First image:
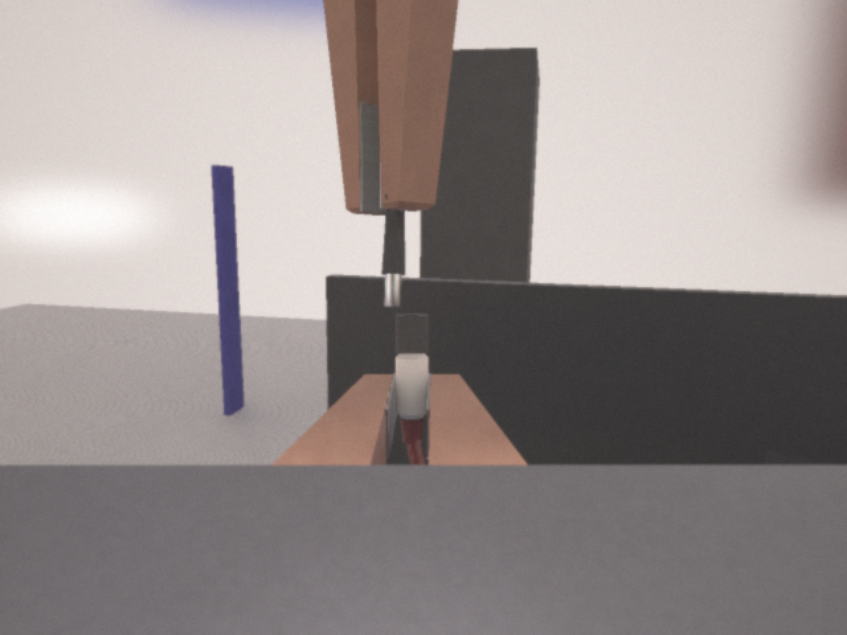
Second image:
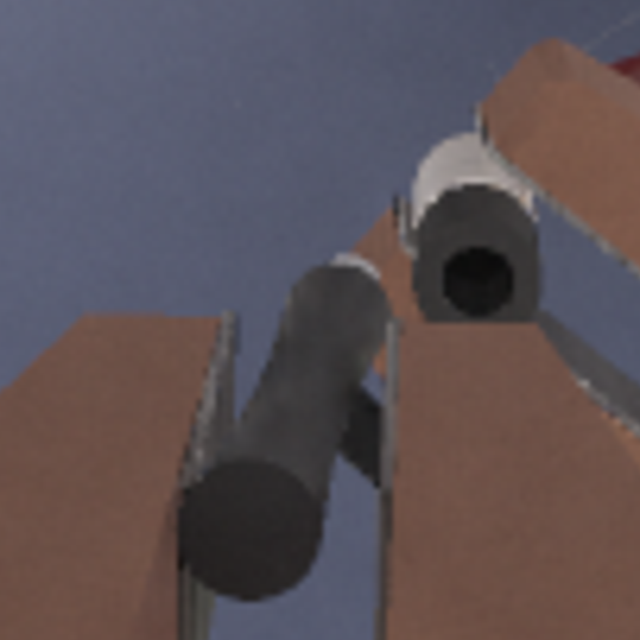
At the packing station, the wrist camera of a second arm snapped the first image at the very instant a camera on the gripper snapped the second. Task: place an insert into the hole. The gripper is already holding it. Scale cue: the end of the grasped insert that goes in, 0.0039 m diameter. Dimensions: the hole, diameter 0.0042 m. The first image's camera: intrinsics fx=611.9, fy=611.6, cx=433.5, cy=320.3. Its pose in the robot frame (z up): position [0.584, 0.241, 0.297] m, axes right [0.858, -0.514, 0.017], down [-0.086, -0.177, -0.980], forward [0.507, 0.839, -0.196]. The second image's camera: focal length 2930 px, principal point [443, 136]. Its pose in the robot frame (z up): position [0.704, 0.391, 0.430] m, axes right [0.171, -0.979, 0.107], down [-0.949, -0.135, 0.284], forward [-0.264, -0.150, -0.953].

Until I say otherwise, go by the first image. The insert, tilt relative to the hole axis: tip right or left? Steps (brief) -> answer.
Tip at [392, 306]
20 mm back along its center line: [394, 224]
If it were straight, that would be at [392, 223]
The difference has a component of 2.5 px right
At about 4.18 px/mm, that's 2.5 / 4.18 = 0.6 mm
Its tail end leans asin(0.6 / 20) = 2° that way, so its tip points left
Answer: left

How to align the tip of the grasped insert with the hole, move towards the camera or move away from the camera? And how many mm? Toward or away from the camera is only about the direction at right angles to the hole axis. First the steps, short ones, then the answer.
The first image: tip at [392, 306], hole at [411, 314]
The second image: tip at [349, 288], hole at [477, 281]
Let g be the gap along the axis, d the offset away from the first image's camera, and s the offset to the right in the first image
s ≈ -4.5 mm
In the first image it looks 1.9 mm out along the axis: 1.0 g + 0.06 d = 1.9
In the second image it looks -7.4 mm across the axis (right is positive): -0.76 d + 0.65 s = -7.4
Solving: g = 1.5 mm, d = 5.9 mm
Answer: towards, 5.9 mm

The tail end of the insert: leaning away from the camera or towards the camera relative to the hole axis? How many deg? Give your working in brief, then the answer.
If it were straight, the insert would be seen about 87° from end-on
It's seen about 92° from end-on
Its tail end leans 92 - 87 = 5° away from the camera, so its tip points towards the camera
Answer: away, 5 degrees

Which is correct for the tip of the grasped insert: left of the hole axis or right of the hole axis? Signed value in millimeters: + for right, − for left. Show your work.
Tip at [392, 306], hole at [411, 314]
Gap along the axis ≈ 1.6 mm
Pushed straight in, it lands at [392, 313]
Its miss has a component of 19.2 px left
Scale that way ≈ 4.24 px/mm
Offset = 19.2 / 4.24 = 4.5 mm
Answer: -4.5

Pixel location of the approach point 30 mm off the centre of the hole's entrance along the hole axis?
[411, 183]

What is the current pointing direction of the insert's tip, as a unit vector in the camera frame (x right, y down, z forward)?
[-0.03, 1.00, -0.02]

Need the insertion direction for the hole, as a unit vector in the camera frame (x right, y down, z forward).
[0.00, 1.00, 0.07]

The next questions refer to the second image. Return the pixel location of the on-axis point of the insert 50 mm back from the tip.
[250, 527]

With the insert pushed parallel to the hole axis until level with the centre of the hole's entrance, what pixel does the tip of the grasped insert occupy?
[349, 281]
